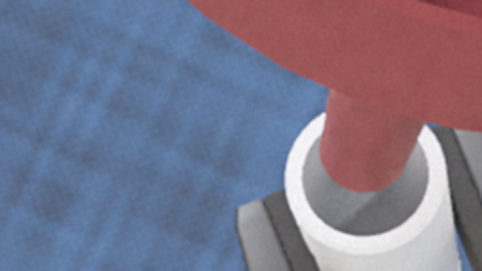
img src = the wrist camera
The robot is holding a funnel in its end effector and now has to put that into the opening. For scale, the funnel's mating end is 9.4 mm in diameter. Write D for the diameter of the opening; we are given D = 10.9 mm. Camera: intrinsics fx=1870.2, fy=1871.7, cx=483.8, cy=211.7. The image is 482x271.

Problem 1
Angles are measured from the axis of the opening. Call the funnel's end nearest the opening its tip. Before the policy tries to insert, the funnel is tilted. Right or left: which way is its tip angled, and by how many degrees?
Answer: Left, 12 degrees
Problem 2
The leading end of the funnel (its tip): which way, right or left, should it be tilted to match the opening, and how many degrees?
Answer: Right, 12°
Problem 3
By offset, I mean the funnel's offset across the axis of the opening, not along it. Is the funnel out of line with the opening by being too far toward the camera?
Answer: No
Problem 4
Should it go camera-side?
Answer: Yes.
